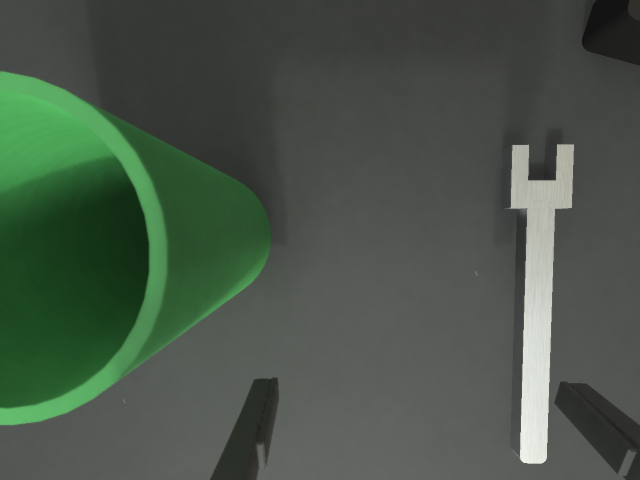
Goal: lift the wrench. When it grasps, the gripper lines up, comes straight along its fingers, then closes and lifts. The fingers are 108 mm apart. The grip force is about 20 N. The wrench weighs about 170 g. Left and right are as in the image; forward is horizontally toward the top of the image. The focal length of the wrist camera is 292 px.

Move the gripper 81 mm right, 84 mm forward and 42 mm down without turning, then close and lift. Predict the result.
It's held firmly, and lifts cleanly.

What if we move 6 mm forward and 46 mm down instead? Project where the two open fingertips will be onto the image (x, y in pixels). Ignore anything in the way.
(292, 331) and (490, 333)

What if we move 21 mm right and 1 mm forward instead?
(332, 385) and (613, 389)

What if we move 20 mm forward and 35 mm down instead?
(289, 312) and (503, 314)

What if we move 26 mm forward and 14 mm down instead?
(283, 313) and (532, 315)

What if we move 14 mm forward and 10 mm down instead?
(282, 342) and (538, 344)

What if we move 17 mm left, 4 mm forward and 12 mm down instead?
(245, 363) and (495, 366)
